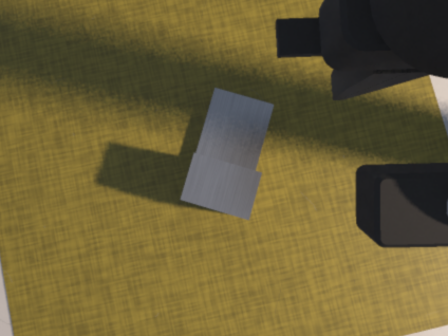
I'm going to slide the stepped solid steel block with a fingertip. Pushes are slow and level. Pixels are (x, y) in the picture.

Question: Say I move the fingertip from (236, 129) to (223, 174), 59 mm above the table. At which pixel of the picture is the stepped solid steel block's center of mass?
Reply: (223, 172)

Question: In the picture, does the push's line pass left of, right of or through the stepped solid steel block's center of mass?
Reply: Through it

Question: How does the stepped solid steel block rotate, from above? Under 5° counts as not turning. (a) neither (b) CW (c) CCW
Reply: a
